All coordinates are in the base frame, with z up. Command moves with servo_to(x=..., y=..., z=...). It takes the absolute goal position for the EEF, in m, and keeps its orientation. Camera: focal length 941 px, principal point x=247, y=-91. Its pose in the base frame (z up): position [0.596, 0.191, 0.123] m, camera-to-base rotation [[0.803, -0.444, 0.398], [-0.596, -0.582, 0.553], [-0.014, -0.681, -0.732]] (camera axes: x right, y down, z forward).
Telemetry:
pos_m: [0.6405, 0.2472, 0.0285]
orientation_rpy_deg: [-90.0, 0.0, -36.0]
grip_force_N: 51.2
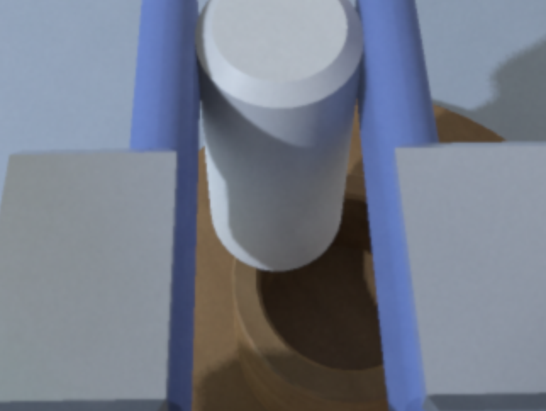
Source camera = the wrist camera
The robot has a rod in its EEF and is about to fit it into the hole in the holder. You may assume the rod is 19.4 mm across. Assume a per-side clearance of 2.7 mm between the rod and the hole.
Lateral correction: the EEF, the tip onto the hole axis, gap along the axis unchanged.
servo_to(x=0.6425, y=0.2334, z=0.0285)
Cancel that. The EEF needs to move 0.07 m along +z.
servo_to(x=0.6405, y=0.2472, z=0.0985)
